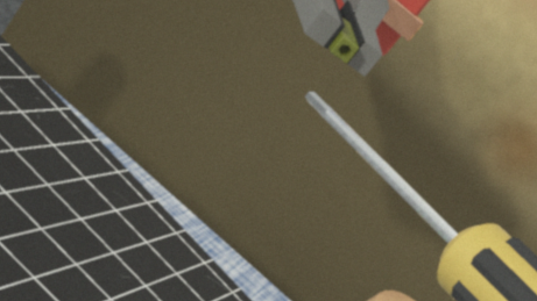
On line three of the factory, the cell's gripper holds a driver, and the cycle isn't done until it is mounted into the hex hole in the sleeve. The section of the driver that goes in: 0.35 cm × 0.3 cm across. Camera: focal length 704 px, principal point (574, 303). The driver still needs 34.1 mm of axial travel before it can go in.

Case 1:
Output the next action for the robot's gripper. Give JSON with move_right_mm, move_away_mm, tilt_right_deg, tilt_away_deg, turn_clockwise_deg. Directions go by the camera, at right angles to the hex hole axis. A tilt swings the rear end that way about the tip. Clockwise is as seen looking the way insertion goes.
{"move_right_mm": 13.6, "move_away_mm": 2.3, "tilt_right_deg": -22, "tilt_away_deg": -14, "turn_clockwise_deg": -2}

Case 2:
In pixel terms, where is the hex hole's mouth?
(345, 50)

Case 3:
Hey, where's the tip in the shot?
(310, 95)

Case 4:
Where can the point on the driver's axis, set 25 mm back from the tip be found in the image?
(358, 144)

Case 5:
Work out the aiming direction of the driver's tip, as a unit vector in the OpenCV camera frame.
[-0.67, -0.64, 0.37]

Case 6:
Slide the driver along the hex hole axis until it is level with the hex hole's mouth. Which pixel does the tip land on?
(300, 50)

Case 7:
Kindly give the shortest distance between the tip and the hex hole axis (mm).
14 mm
